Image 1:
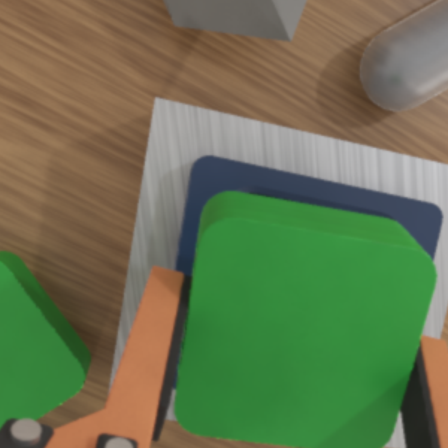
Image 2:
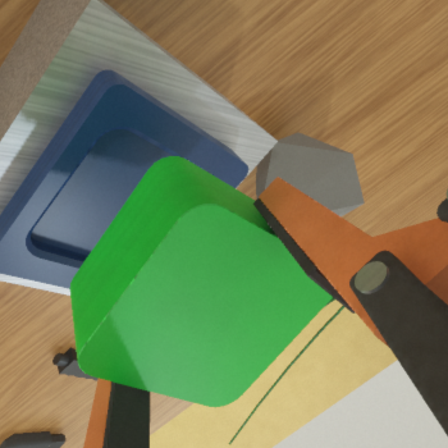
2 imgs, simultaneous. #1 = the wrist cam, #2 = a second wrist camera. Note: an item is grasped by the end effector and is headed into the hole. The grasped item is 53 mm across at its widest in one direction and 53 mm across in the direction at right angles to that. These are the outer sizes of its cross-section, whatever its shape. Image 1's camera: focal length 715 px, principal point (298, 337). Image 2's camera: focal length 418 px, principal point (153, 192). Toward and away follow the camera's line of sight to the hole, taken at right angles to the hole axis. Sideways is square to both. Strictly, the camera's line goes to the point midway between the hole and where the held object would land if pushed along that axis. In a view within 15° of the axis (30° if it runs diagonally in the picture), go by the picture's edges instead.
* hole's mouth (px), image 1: (302, 293)
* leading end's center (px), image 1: (292, 304)
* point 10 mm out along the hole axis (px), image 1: (309, 298)
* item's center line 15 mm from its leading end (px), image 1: (297, 327)
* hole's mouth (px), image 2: (127, 214)
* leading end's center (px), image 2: (183, 259)
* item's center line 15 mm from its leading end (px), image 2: (200, 292)
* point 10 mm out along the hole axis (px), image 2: (137, 232)
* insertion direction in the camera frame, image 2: [-0.37, -0.58, 0.73]
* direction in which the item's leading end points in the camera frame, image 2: [-0.24, -0.45, 0.86]
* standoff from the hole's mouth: 32.7 mm
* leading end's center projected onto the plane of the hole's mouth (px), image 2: (144, 195)
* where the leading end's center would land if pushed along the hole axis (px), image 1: (271, 287)

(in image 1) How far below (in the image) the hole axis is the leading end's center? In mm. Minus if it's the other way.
-2.3

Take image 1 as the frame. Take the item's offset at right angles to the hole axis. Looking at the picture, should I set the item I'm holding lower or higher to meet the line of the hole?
lower

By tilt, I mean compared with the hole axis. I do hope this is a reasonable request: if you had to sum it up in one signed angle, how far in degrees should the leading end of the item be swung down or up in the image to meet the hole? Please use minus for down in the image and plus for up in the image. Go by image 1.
-12°

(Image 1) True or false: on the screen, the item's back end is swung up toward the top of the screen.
False

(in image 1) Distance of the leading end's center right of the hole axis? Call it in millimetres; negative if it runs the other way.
-9.5

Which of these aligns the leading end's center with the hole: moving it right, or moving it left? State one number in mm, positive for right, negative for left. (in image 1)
+9.5

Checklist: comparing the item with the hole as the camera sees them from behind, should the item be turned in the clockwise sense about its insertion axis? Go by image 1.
Yes

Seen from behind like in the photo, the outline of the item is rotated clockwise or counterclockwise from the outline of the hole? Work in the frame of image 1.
counterclockwise

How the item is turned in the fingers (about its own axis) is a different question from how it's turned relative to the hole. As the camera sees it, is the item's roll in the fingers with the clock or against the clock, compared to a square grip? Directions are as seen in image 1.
against the clock

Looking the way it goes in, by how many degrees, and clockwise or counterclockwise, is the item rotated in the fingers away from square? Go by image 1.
It's rotated 6° counterclockwise away from square.

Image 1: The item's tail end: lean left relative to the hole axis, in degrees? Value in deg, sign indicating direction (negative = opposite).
+6

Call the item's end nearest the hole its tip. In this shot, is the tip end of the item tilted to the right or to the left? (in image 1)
It's tilted to the right.
